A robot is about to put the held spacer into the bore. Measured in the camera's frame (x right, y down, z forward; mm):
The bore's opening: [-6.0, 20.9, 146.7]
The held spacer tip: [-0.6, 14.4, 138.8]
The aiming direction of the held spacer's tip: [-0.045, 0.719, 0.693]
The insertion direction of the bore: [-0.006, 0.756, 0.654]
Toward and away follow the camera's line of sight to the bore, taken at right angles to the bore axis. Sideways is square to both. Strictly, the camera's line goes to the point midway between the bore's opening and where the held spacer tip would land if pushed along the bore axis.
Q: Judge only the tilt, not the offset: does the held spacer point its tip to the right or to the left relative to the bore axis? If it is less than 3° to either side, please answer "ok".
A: ok
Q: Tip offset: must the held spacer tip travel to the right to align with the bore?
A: no
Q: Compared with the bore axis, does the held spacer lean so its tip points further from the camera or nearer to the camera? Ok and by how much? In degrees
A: further, 3°
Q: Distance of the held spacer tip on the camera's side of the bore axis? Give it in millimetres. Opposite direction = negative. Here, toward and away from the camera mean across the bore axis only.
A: 2
